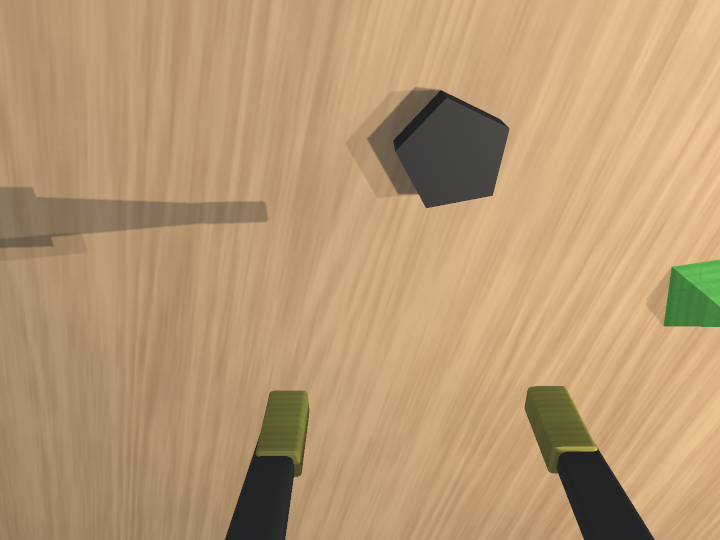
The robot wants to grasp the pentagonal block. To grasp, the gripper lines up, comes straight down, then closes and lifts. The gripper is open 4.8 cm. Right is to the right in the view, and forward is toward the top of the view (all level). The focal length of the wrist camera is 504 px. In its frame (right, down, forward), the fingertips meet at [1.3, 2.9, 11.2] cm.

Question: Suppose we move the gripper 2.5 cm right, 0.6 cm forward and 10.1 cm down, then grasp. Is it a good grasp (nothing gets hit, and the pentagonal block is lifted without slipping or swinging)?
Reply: No

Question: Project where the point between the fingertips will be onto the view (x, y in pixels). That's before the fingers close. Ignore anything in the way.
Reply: [458, 203]

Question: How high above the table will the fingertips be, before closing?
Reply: 0.9 cm
